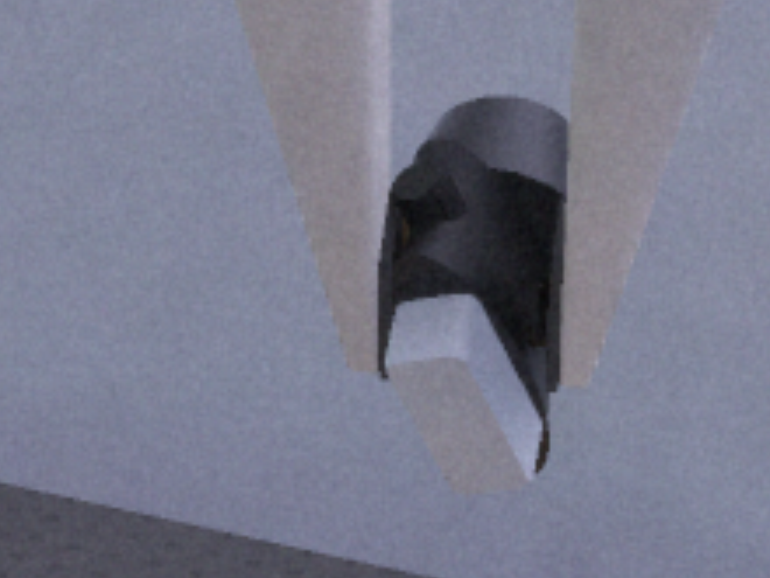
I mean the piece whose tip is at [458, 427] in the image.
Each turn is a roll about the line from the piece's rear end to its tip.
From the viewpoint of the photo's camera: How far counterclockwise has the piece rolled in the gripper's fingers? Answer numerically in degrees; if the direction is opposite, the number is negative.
21

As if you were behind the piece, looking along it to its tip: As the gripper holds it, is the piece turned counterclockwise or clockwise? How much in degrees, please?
Clockwise, 21°

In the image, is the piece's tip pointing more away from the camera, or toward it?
Toward

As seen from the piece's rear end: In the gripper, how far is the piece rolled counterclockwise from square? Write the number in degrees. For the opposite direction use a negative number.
-21
